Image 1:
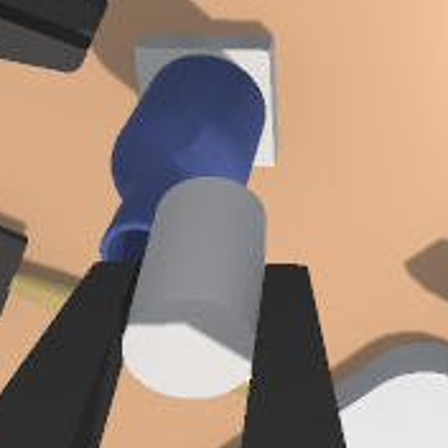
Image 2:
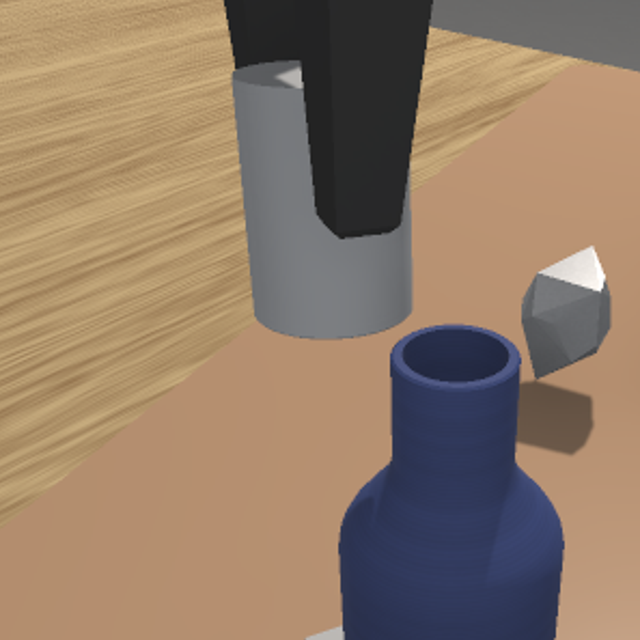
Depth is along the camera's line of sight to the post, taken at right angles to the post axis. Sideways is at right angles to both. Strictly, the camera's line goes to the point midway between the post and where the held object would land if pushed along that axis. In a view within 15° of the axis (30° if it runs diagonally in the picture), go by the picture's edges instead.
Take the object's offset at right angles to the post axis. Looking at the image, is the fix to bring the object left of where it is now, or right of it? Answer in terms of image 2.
The fix is to bring it right.
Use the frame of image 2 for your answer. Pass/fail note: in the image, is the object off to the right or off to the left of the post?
Off to the left
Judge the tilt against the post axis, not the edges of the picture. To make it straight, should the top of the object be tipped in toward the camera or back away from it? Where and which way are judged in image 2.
It should be tipped 6 degrees in toward the camera.
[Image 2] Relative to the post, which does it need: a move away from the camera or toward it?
toward
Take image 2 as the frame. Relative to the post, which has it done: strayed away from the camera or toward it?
away
